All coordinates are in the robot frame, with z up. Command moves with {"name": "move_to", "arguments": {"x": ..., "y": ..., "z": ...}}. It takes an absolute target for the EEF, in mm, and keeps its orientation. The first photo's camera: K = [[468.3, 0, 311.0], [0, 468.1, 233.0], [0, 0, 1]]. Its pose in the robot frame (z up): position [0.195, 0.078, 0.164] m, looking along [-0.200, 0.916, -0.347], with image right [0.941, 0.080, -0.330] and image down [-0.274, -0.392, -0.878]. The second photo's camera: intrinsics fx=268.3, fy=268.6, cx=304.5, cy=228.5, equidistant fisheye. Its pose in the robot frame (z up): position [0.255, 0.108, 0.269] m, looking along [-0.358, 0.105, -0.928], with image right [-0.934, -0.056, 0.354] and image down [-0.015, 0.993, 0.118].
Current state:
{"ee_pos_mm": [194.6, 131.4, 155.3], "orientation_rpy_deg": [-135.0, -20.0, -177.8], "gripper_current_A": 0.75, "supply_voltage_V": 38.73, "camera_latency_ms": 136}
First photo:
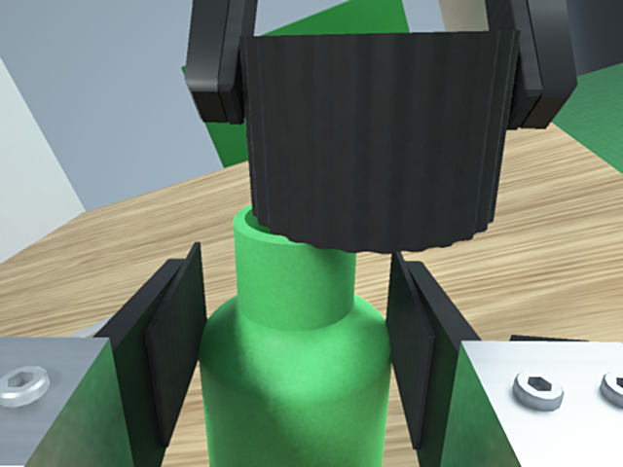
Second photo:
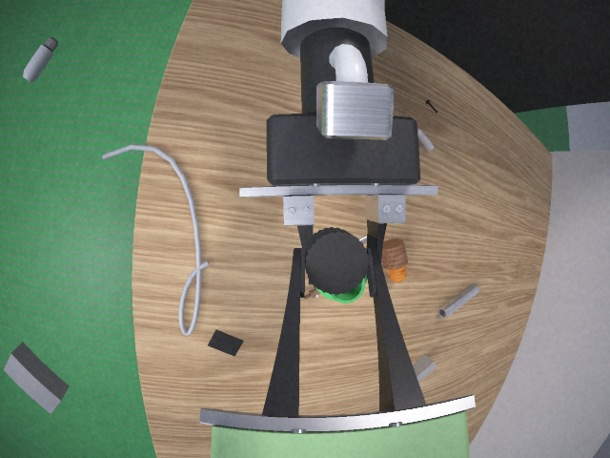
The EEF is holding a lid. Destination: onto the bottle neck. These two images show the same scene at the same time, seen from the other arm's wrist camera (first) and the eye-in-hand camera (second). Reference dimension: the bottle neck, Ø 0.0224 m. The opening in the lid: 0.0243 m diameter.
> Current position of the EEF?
[194.6, 131.4, 155.3]

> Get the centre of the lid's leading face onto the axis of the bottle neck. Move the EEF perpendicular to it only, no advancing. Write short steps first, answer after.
Now at [194.6, 131.4, 155.3]
Move by [-11.1, 20.4, 4.0]
x: 194.6 - 11.1 = 183.5
y: 131.4 + 20.4 = 151.8
z: 155.3 + 4.0 = 159.3
So: {"name": "move_to", "arguments": {"x": 183.5, "y": 151.8, "z": 159.3}}
